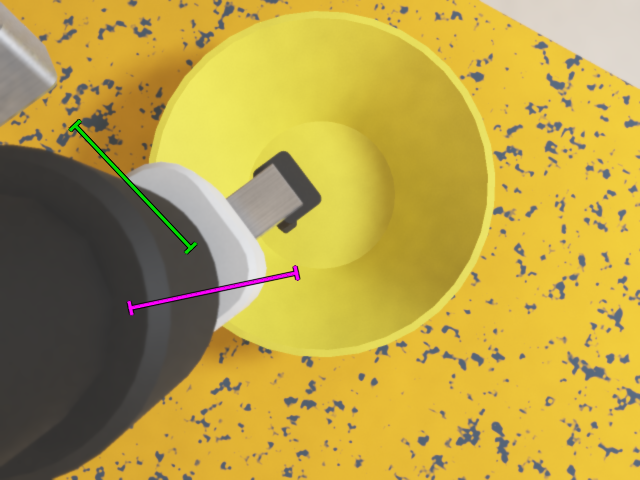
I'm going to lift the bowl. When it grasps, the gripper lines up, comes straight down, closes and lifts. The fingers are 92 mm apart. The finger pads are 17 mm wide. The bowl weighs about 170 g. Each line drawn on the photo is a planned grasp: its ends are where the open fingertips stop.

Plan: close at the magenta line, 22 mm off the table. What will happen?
It swings in the fingers, since they grip too far from its center of mass.
